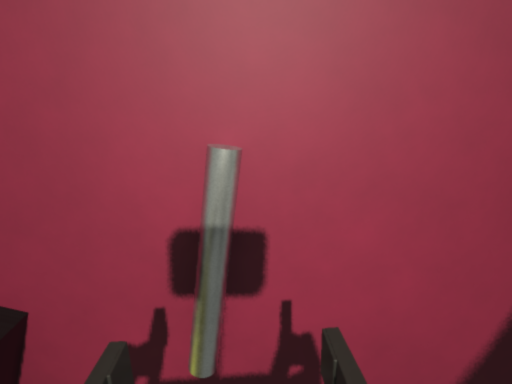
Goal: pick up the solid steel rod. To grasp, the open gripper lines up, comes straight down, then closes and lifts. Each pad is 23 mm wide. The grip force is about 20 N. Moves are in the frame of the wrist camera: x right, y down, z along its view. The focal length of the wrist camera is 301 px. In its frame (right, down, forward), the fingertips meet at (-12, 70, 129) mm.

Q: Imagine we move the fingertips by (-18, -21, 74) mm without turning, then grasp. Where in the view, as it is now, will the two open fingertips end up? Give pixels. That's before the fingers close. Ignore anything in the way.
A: (151, 268) and (271, 262)

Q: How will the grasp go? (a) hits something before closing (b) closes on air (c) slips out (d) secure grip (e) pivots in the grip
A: d

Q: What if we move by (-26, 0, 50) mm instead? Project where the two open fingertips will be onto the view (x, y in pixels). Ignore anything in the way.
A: (121, 314) and (258, 306)

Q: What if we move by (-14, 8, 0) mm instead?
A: (97, 382) and (288, 368)

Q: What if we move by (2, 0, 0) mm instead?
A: (134, 363) and (324, 350)
